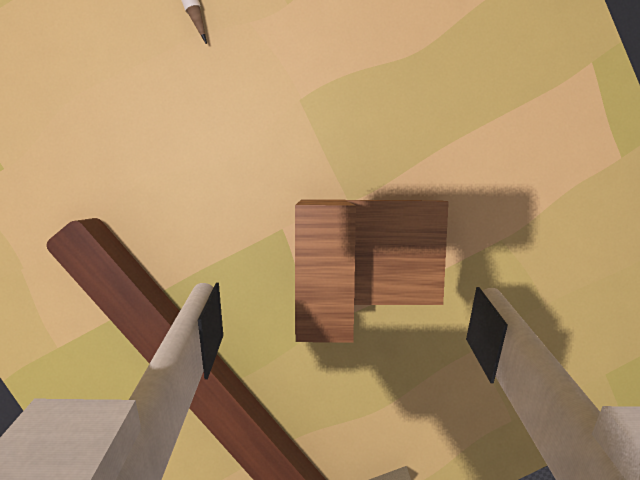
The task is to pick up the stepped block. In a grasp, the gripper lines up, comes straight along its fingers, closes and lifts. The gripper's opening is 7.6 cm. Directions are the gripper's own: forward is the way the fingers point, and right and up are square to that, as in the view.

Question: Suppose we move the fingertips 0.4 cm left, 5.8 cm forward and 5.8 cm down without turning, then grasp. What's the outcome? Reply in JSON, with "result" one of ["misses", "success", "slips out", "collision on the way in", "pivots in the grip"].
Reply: {"result": "misses"}

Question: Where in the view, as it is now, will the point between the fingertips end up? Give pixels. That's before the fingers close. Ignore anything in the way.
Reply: (325, 347)

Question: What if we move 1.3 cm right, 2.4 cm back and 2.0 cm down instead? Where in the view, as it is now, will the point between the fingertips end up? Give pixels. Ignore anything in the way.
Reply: (396, 426)

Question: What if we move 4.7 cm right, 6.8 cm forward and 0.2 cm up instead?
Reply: (438, 228)

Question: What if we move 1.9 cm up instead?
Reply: (349, 254)

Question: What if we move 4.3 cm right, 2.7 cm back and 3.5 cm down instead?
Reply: (503, 477)
